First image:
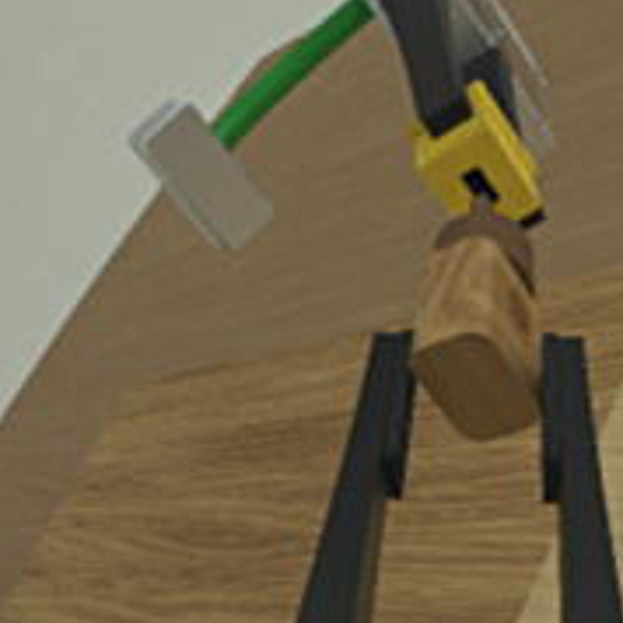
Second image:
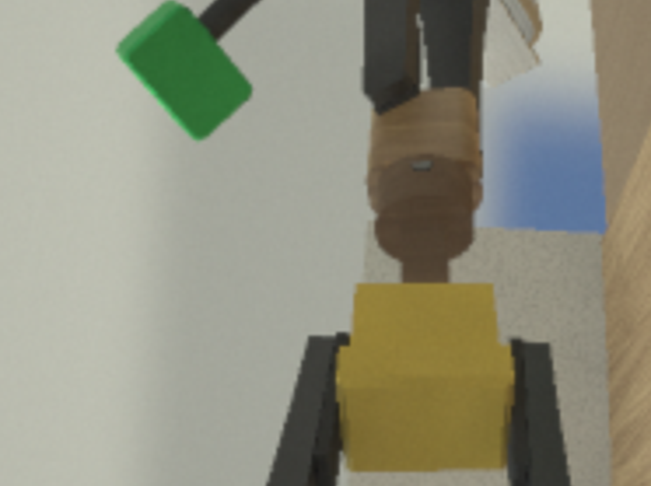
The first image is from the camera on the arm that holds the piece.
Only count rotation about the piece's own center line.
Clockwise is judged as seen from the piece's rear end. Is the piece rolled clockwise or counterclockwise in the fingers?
Counterclockwise

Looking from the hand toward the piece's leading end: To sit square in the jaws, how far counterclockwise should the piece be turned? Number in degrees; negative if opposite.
-27.4

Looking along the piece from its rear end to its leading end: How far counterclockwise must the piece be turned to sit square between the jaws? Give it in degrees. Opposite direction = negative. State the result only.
-27.4

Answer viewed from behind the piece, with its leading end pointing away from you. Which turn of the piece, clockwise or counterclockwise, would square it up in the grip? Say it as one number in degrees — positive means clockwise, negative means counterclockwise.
+27.4
